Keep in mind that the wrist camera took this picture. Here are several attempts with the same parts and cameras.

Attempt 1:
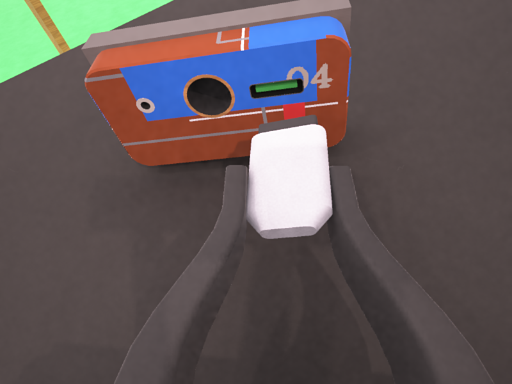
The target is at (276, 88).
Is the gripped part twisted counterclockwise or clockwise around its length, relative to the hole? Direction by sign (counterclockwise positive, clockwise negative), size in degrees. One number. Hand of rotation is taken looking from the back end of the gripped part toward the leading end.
8
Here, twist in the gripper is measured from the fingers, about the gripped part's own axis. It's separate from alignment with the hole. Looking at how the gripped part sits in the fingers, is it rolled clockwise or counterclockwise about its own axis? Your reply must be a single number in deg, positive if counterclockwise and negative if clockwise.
17
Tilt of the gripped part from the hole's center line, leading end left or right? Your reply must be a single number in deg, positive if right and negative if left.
3
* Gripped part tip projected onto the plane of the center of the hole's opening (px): (285, 88)

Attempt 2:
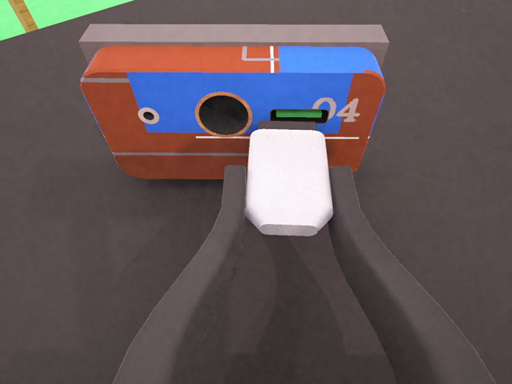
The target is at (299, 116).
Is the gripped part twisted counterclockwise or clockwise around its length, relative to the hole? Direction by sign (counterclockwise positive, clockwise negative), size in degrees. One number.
0
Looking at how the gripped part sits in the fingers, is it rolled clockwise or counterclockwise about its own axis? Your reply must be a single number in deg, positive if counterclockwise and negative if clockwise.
0
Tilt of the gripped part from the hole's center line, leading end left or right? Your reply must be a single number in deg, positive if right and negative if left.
2
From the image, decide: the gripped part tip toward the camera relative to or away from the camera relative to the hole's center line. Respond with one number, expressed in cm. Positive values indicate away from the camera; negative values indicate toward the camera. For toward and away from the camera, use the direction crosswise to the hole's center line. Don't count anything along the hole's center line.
0.02
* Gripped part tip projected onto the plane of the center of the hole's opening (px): (286, 118)

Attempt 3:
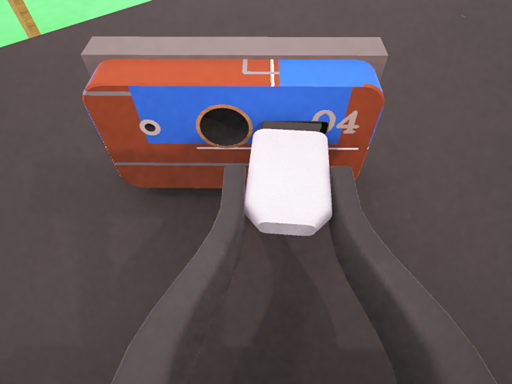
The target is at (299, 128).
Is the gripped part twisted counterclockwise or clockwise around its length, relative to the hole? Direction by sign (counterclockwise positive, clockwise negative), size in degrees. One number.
0
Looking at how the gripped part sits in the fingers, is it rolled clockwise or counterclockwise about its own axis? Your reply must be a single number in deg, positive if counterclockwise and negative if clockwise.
0
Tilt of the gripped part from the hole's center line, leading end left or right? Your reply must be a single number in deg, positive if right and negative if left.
4
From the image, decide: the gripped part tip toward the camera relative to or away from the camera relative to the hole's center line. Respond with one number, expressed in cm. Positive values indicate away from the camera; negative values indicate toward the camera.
-0.29
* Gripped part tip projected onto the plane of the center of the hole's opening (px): (289, 123)

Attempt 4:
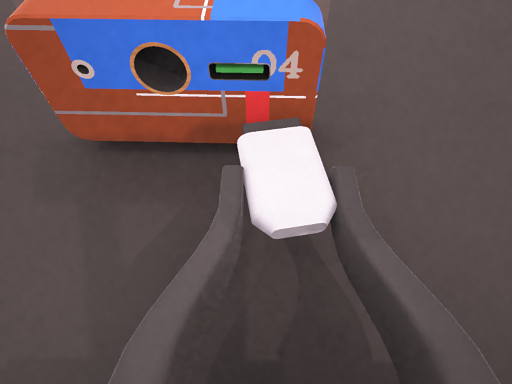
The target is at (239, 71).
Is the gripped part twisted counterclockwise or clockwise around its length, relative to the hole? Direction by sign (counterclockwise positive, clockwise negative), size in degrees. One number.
0
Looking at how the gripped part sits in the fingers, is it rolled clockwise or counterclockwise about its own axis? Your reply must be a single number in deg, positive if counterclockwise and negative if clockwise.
0
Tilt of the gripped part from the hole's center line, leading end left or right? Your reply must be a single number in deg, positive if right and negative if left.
-11
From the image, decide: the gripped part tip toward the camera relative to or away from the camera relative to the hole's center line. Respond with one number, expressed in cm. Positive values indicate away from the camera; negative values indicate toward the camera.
1.28
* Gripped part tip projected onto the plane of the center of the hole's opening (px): (270, 101)

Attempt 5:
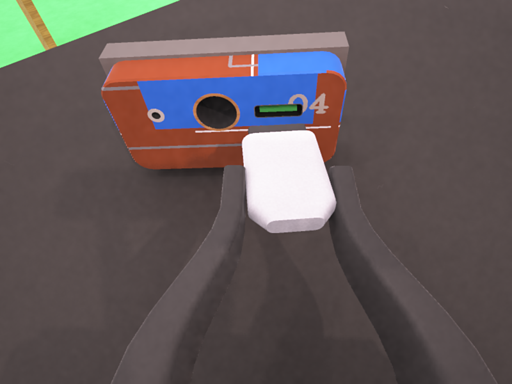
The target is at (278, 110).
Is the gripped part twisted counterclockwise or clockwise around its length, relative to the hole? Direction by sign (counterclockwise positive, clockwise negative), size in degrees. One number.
-3
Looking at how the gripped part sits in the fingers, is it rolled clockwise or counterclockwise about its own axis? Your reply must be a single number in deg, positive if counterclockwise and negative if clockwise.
0
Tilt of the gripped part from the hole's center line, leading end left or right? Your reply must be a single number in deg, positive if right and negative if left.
-6
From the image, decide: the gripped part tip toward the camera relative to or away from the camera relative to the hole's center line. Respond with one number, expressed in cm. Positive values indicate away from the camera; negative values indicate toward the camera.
-1.31
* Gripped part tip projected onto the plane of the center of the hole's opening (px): (274, 86)

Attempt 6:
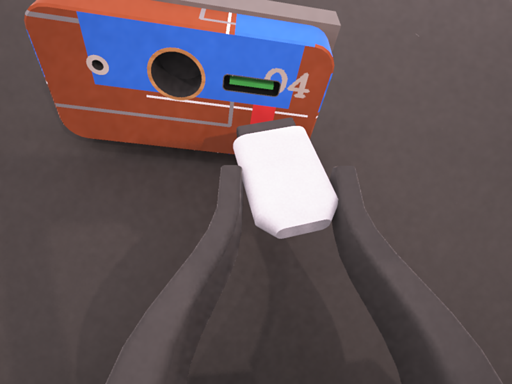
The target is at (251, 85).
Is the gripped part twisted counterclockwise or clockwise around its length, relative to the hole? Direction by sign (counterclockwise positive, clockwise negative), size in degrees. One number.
9
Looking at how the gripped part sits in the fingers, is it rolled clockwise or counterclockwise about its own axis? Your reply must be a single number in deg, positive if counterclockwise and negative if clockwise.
-1
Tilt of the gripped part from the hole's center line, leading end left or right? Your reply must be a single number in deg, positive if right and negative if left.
-14
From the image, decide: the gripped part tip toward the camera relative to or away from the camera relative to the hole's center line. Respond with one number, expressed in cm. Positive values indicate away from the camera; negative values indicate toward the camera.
0.69
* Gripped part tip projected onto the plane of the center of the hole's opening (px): (264, 100)

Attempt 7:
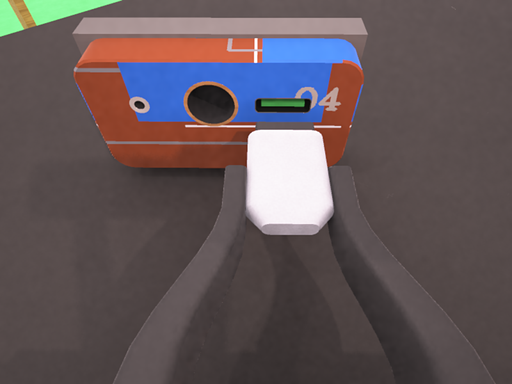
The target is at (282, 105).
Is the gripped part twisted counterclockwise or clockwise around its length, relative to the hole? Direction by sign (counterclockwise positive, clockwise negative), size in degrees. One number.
0
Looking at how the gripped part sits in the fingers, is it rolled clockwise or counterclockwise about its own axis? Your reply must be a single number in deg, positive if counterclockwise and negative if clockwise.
0
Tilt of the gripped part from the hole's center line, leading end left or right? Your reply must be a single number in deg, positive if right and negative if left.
0
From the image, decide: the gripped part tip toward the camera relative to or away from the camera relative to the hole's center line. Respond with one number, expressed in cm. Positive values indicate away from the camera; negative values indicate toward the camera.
0.00
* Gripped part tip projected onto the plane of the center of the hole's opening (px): (282, 105)

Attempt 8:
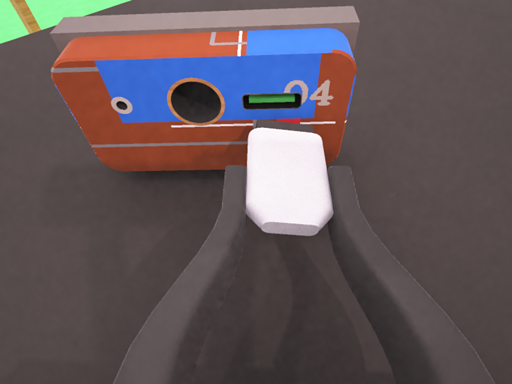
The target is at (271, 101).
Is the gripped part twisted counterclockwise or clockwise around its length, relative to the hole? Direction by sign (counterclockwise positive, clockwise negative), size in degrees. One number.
-10
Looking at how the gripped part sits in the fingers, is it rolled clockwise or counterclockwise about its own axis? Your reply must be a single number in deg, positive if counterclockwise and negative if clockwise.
-7
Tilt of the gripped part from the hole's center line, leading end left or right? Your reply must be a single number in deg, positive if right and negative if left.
0
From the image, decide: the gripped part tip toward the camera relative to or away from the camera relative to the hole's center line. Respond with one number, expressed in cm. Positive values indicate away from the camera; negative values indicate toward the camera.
0.64
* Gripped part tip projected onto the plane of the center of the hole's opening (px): (283, 114)
